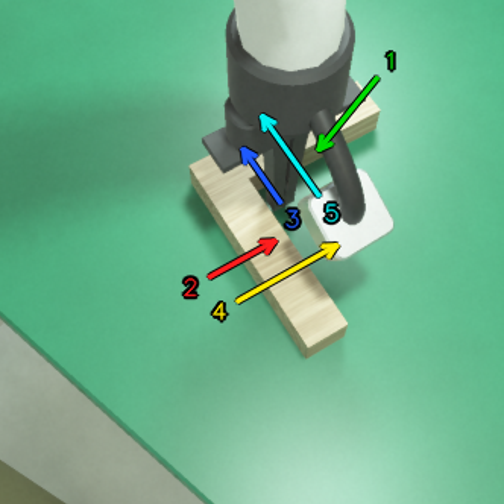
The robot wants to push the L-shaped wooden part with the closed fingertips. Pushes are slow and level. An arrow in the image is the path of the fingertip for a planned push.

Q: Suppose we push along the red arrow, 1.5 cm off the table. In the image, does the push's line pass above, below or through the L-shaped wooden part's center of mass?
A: Below it

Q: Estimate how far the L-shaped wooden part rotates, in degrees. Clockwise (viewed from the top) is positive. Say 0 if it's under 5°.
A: -9
